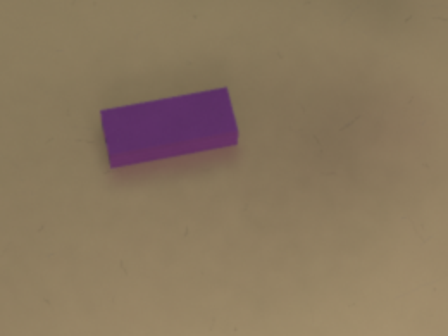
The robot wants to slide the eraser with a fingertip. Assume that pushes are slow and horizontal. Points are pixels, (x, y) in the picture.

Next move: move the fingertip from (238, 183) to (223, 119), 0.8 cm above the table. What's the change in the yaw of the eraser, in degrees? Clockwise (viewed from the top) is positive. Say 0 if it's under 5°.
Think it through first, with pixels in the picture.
In the picture, it goes mostly up.
The center of mass is at (169, 127).
The push's line passes right of the center of mass.
Pushing up, right of the center of mass, turns it counterclockwise.
Answer: -36
